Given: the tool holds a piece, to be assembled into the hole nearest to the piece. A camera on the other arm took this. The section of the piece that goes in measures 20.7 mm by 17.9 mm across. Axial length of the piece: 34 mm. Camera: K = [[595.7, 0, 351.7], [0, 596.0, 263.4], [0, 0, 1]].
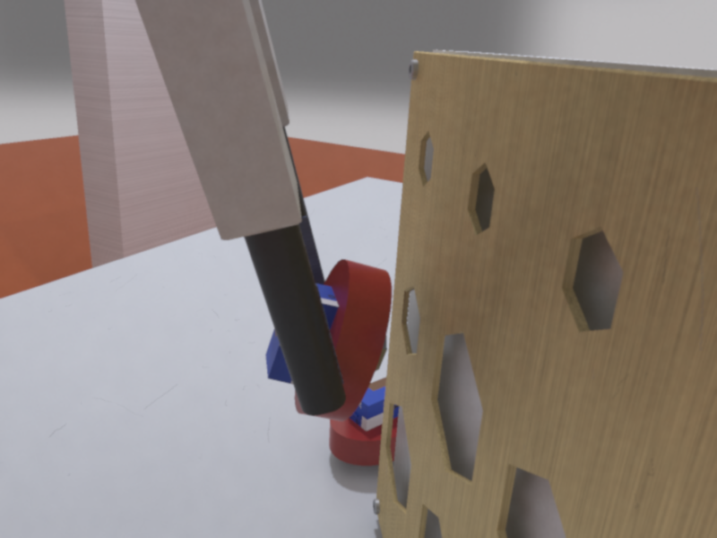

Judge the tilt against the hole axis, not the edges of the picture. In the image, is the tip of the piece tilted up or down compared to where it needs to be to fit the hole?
down

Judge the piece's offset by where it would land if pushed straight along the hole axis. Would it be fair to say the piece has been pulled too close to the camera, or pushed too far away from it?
pushed

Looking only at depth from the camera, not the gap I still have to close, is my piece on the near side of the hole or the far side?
It's on the far side.

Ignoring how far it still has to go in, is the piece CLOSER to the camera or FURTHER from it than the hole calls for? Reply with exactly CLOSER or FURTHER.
FURTHER

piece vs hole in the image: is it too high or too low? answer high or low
low

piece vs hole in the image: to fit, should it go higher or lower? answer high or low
high

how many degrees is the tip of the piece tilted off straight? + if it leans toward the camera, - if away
-10°

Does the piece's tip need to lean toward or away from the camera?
It needs to lean toward the camera.
